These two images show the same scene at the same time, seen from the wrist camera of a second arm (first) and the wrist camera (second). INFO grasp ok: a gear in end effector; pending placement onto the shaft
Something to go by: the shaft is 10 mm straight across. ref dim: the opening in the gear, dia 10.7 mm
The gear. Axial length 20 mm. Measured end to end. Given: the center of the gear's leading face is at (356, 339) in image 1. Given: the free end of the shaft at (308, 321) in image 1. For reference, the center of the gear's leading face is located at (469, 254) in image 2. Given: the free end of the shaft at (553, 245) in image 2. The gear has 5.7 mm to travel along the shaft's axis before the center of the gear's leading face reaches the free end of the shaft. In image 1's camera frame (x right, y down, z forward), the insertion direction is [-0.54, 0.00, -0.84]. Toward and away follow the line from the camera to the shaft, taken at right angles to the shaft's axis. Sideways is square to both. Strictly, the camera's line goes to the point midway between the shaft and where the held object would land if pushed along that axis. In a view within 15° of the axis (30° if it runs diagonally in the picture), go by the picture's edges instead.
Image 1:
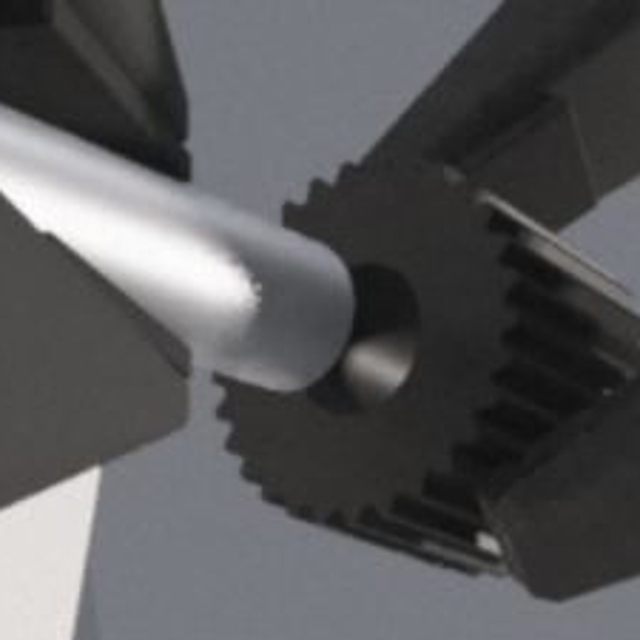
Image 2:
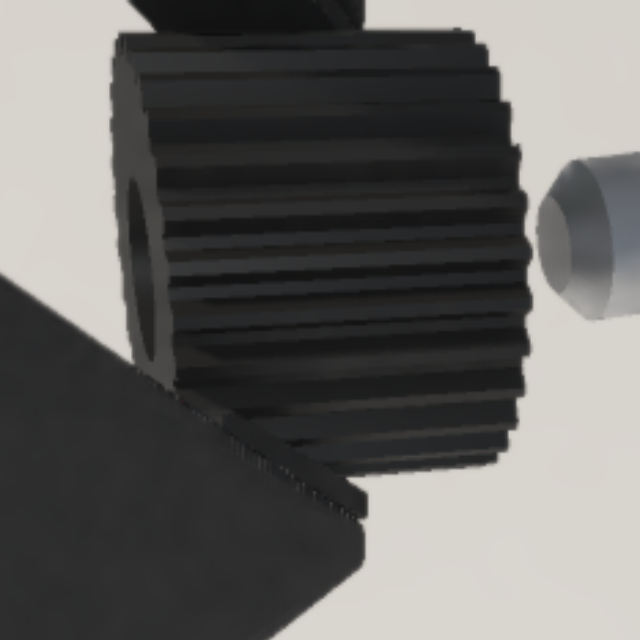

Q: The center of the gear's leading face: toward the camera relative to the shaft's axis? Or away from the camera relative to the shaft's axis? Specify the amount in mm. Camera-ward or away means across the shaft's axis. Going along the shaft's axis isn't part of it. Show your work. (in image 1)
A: Image 1: leading end at (356, 339), shaft at (308, 321)
Image 2: leading end at (469, 254), shaft at (553, 245)
Let g be the gap along the axis, d the offset away from image 1's camera, and s the offset downward in image 1
s ≈ 0.0 mm
In image 1 it looks 3.5 mm out along the axis: 0.6 g - 0.8 d = 3.5
In image 2 it looks 5.3 mm out along the axis: 0.93 g + 0.05 d + 0.35 s = 5.3
Solving: g = 5.7 mm, d = -0.1 mm
Answer: Toward, 0.1 mm

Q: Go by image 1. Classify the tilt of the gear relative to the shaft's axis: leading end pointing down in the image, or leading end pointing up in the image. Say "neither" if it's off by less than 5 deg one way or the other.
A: neither

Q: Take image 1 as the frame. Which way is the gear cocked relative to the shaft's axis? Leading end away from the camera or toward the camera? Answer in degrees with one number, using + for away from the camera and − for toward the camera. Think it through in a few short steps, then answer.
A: Leading end at (356, 339)
20 mm back along its center line: (505, 411)
If it were straight, that would be at (496, 391)
The difference has a component of 16.1 px toward the camera
At about 10.95 px/mm, that's 16.1 / 10.95 = 1.5 mm
Its back end leans asin(1.5 / 20) = 4° that way, so its leading end points away from the camera
Answer: 4

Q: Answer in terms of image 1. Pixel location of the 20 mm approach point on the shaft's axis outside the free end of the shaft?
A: (458, 377)

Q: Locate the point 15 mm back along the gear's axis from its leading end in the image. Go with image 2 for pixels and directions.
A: (231, 265)

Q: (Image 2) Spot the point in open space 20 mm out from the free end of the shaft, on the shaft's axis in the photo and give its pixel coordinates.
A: (246, 287)

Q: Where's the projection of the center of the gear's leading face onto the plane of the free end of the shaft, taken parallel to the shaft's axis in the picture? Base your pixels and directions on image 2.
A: (553, 242)

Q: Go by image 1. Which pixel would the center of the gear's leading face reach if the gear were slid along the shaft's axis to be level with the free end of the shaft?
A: (310, 321)
